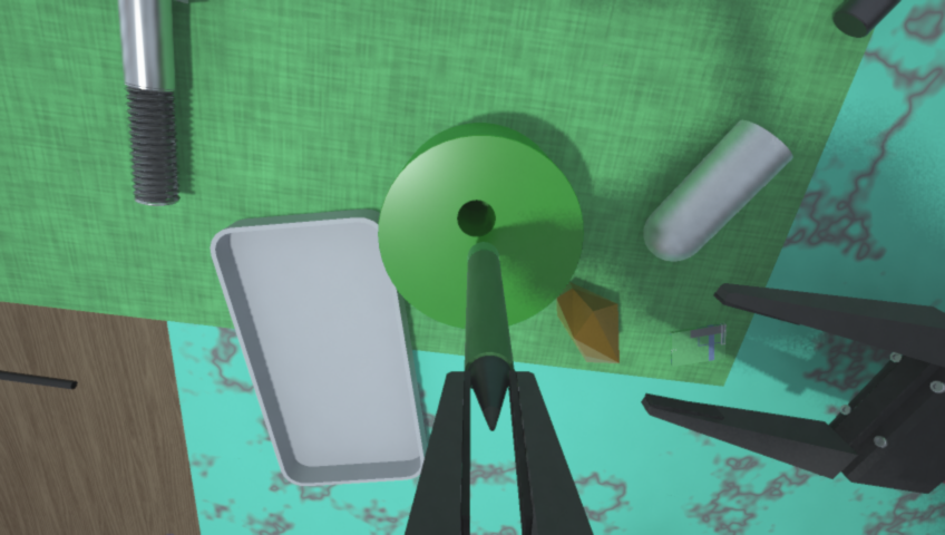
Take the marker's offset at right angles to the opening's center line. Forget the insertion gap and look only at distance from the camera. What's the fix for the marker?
Move it toward the camera.

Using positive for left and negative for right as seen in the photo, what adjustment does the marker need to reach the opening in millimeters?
+2.2 mm

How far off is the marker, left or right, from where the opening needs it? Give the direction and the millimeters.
2.2 mm right
